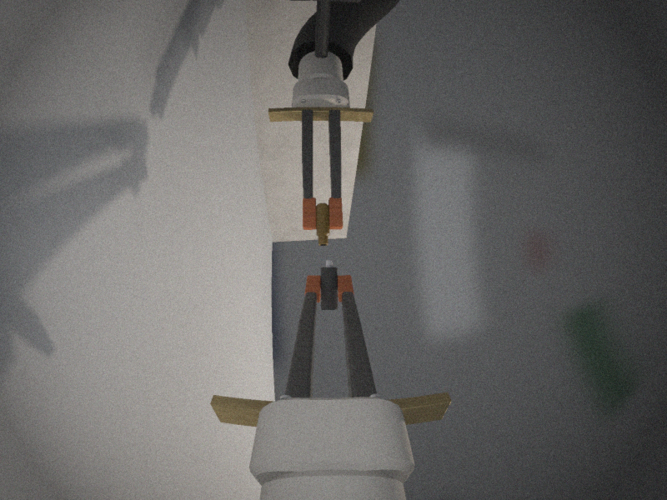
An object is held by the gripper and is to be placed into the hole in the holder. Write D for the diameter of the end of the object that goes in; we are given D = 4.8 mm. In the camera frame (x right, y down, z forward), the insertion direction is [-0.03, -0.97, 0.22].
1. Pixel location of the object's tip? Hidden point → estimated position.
(328, 260)

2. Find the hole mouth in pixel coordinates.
(323, 244)

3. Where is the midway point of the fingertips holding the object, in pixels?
(329, 279)

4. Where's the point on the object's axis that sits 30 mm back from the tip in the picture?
(329, 299)

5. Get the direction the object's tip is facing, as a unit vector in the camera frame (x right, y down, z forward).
[-0.01, -0.98, 0.20]

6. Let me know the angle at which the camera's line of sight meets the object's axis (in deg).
81 degrees

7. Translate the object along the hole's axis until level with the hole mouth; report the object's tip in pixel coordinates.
(328, 244)

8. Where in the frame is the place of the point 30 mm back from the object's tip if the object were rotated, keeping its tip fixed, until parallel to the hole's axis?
(330, 299)

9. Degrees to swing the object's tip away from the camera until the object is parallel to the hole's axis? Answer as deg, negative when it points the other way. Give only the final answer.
1

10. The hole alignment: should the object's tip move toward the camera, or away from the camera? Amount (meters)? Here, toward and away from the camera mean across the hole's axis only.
Unclear from this view: somewhere between 0.0100 m toward and 0.0040 m away. A closer look or another angle would help.

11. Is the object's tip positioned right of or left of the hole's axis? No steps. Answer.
right

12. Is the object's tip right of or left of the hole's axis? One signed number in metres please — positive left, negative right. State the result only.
-0.0041
